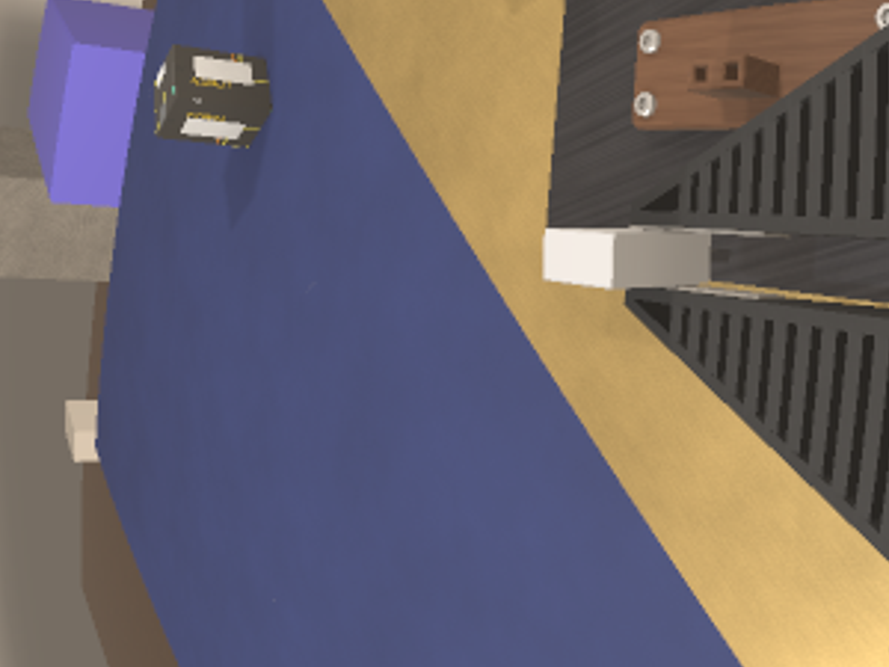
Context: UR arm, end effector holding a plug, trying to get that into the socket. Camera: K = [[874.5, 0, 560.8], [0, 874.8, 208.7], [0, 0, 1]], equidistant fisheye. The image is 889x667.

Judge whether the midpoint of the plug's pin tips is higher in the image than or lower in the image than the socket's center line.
Lower

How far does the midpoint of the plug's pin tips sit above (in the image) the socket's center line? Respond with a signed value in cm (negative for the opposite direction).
-3.54

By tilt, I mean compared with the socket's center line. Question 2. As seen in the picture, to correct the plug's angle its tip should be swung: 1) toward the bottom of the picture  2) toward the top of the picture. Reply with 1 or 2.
1

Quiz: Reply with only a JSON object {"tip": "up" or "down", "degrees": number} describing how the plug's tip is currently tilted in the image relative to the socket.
{"tip": "up", "degrees": 2.7}

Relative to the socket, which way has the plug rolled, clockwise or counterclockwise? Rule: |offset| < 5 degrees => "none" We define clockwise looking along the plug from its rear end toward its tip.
none

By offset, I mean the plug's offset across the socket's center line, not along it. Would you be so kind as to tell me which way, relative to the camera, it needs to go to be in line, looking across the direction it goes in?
Away from the camera
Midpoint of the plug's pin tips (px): (708, 254)
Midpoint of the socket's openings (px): (714, 72)
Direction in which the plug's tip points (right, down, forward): [0.75, 0.02, 0.66]
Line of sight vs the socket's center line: 40.3 degrees
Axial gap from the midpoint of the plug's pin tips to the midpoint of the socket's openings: 0.23 cm
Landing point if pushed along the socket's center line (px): (716, 254)
